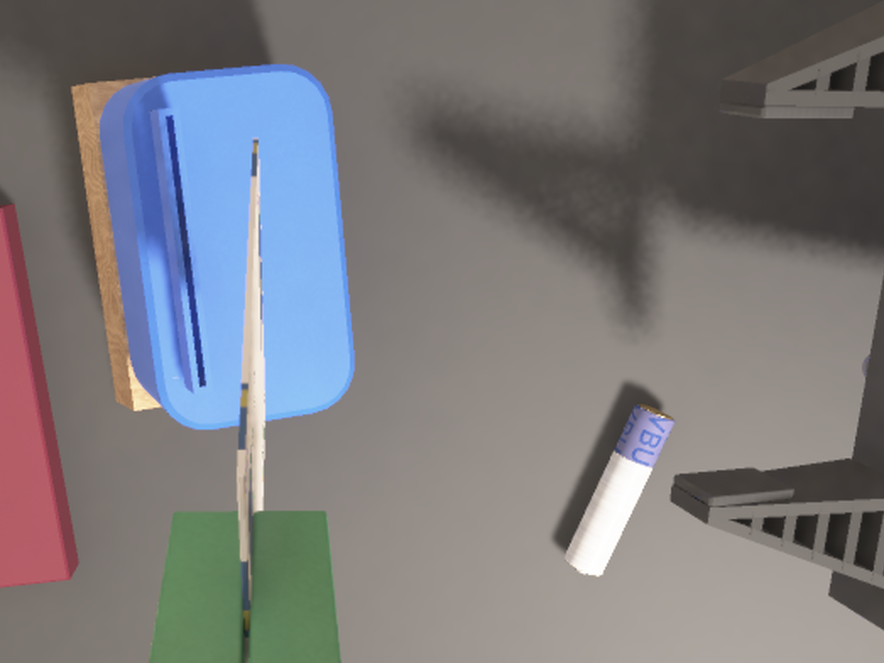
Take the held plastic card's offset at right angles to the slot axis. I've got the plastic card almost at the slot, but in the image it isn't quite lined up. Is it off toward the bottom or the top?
bottom

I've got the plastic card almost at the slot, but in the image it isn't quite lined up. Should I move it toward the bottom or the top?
top

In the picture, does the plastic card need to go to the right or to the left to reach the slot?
It needs to go to the left.

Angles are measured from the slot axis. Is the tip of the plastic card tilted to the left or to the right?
The tip is tilted to the right.

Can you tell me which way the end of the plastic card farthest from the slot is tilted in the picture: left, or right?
Left

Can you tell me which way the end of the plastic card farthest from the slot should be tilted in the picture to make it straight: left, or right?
Right

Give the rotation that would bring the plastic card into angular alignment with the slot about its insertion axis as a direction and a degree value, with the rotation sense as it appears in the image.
anticlockwise 2.1 deg

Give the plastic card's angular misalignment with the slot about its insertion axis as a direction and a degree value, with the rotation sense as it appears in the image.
clockwise 2.1 deg

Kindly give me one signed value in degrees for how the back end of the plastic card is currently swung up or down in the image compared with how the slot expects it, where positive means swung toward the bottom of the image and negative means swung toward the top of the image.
+25.7°

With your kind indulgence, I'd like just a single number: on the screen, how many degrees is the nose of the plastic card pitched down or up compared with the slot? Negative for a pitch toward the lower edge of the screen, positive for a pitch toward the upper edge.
+25.7°

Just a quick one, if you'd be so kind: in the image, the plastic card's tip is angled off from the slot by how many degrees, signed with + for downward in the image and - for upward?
-25.7°
